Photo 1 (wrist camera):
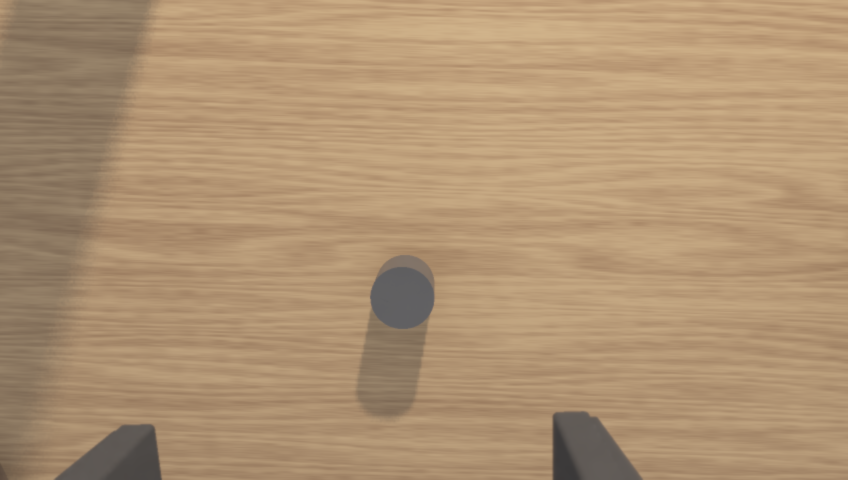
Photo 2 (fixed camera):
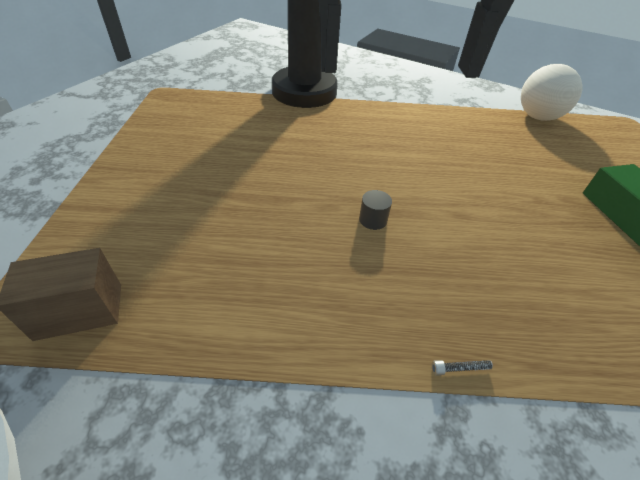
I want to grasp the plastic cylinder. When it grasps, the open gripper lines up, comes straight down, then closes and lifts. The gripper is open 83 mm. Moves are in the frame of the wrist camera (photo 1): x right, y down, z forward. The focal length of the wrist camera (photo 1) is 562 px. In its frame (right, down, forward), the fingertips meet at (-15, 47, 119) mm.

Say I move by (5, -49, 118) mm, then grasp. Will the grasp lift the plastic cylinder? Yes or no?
No

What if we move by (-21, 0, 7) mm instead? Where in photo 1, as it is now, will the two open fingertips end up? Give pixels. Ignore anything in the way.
(82, 453) and (449, 442)
